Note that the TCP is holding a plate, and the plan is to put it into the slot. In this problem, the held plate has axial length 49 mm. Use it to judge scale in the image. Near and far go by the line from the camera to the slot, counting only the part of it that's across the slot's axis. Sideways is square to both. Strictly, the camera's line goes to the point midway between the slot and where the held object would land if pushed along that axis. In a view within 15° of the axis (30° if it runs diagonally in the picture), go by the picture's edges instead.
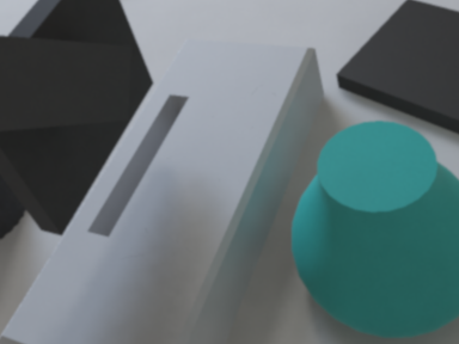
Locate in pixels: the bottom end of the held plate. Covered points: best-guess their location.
(102, 151)

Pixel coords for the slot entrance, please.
(142, 159)

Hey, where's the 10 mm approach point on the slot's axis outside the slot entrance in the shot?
(131, 137)

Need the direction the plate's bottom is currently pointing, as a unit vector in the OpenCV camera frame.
[0.24, 0.70, 0.67]

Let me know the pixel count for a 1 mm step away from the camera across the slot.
2.2

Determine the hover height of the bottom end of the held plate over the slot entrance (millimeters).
17.6 mm

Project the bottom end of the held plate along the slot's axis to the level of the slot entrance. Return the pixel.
(123, 188)

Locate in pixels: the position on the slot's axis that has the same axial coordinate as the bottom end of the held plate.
(122, 120)

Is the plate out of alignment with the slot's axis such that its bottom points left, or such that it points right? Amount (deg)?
left, 1 degree

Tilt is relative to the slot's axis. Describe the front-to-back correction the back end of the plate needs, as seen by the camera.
Leaning away from the camera

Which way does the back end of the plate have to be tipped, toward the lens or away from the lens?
Away from the lens

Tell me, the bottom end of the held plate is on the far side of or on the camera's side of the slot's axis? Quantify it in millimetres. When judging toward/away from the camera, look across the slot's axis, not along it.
camera's side, 7.5 mm

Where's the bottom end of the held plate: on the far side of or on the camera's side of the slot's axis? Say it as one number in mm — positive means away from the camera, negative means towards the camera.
-7.5
